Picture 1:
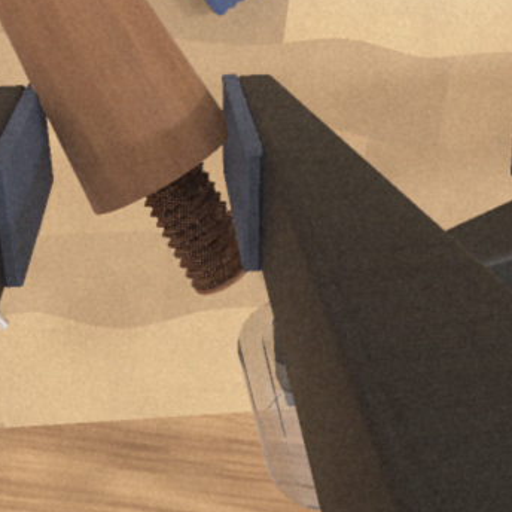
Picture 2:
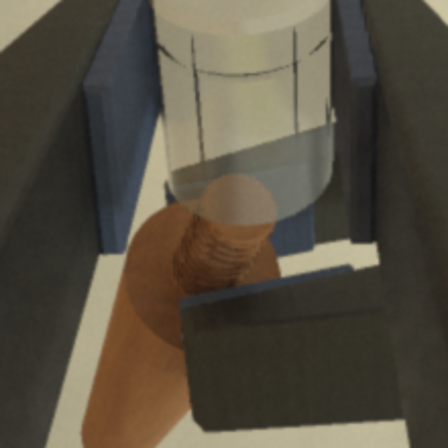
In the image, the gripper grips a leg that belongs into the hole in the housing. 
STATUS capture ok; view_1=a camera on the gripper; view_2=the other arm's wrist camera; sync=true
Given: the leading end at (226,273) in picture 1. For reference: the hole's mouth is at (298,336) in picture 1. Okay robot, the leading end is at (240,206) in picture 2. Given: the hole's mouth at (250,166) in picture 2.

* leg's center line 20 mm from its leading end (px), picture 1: (153,148)
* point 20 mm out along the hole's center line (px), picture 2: (256,294)
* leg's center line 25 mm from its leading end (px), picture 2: (190,299)
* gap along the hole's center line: 13.2 mm
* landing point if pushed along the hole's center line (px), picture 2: (235,122)
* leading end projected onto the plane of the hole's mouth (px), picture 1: (244,346)

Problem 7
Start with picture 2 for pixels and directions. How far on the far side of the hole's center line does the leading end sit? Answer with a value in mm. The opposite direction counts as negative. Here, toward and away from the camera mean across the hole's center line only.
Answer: 7.8

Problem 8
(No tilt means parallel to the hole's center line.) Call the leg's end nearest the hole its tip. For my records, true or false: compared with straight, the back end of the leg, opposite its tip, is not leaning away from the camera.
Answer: False

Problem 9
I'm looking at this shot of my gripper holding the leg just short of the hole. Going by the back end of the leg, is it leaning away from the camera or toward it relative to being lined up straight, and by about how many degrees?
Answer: Away from the camera, 16°

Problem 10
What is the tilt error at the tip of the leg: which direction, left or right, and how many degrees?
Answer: Right, 18°

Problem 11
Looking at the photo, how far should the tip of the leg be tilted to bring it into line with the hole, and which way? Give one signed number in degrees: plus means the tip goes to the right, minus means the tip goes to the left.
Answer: -18°

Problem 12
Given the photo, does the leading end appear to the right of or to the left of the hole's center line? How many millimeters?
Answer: 1.4 mm left

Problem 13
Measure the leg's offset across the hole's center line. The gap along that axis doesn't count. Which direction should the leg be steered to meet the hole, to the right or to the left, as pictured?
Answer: It should be steered to the right.

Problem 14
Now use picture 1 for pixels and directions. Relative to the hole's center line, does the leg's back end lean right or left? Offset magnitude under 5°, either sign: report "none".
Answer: left

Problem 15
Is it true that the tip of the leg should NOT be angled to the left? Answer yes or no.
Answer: no
